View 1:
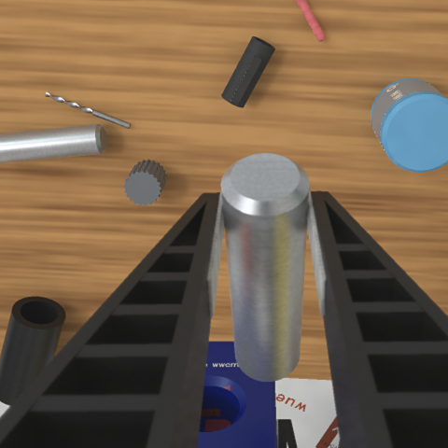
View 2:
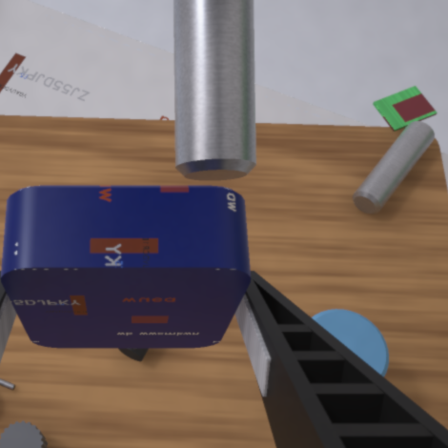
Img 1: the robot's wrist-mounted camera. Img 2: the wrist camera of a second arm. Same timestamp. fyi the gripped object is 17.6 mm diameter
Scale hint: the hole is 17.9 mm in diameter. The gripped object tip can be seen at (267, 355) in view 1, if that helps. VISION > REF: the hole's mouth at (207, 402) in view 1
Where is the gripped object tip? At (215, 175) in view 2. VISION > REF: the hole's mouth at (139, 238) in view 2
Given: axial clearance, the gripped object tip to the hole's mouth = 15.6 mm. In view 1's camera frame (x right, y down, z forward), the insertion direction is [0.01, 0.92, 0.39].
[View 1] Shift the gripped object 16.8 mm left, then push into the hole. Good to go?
No. Tilt the gripped object's tail end 21 deg away from the camera, pivoting on its tip. Then make that move, and slide it straight in.
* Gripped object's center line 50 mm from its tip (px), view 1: (265, 234)
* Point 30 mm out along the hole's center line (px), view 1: (203, 312)
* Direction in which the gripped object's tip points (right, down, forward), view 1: [0.02, 0.72, 0.69]
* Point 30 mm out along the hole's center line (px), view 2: (138, 118)
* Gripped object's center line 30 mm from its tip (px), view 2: (213, 39)
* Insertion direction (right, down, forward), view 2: [0.00, 0.93, -0.38]
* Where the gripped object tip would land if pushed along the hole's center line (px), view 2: (219, 239)
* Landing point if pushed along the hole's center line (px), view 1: (267, 400)
